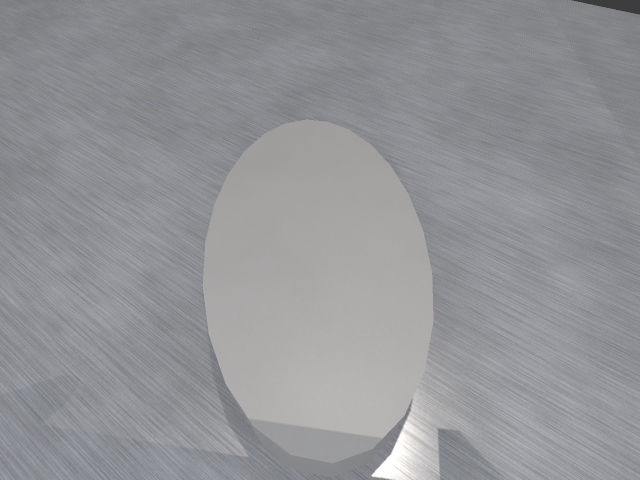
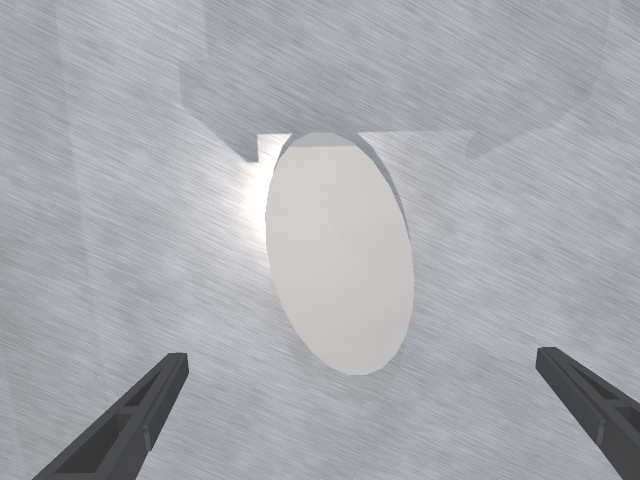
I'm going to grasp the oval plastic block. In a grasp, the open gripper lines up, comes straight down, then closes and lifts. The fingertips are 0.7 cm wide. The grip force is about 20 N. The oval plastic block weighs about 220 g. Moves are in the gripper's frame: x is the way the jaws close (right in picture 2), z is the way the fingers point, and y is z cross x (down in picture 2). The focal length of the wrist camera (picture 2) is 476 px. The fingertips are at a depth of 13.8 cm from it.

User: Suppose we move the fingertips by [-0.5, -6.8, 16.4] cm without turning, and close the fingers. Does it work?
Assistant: No

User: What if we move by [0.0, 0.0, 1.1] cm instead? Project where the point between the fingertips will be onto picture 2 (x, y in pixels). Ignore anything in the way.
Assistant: [358, 341]

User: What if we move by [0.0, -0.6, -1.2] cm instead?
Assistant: [365, 363]

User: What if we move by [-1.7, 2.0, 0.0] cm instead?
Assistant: [306, 420]
